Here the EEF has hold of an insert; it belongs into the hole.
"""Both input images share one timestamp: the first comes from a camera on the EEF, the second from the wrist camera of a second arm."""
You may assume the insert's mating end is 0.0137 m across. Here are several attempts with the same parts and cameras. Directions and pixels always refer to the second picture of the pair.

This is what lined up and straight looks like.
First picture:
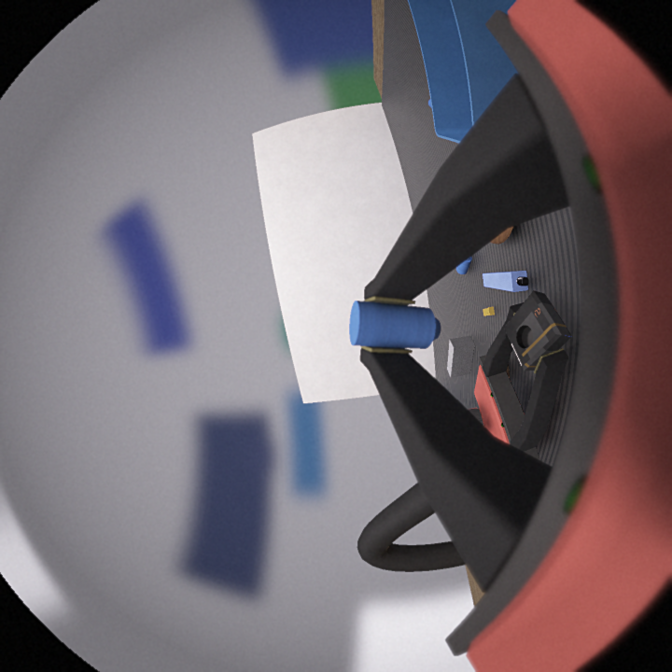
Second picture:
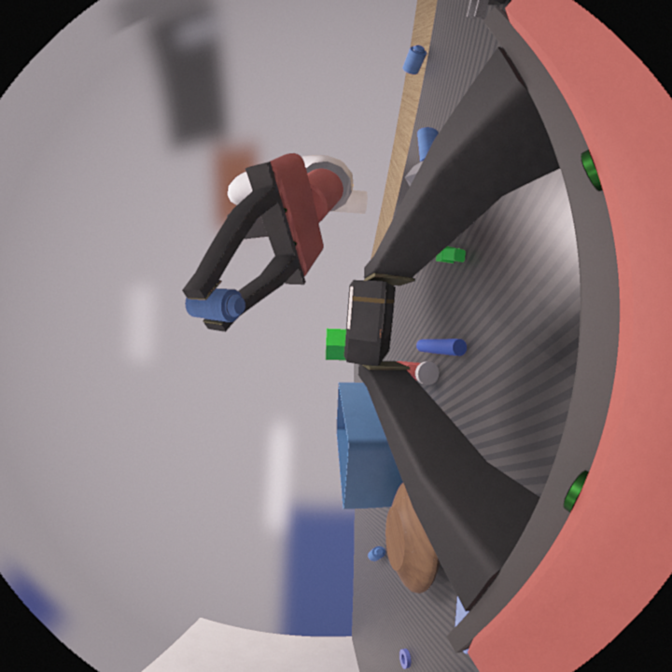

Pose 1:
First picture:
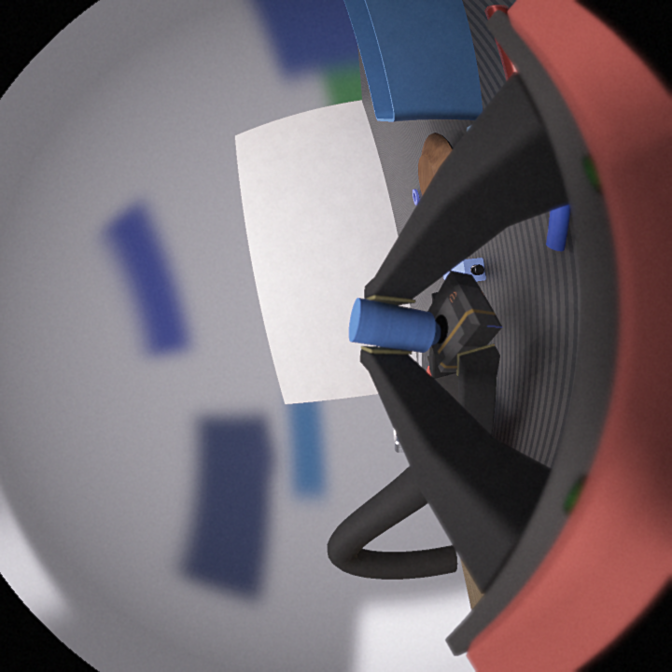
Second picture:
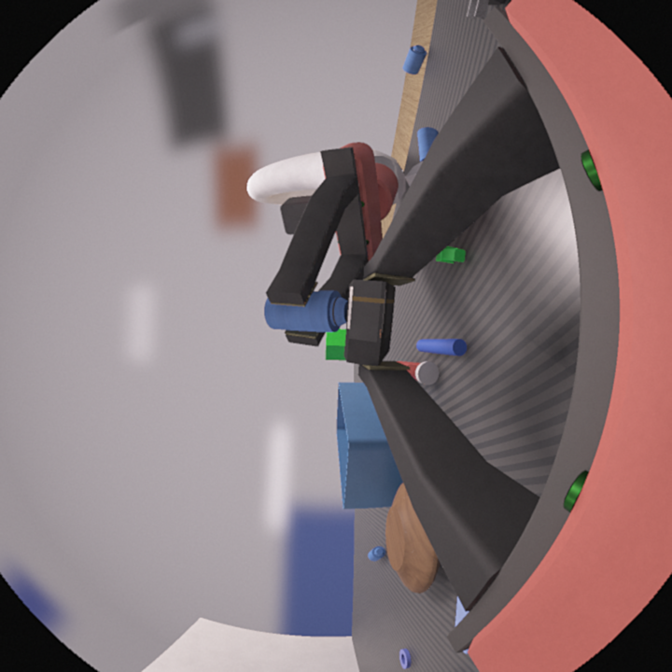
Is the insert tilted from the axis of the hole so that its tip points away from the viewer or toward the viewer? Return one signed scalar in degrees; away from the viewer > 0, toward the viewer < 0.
-4
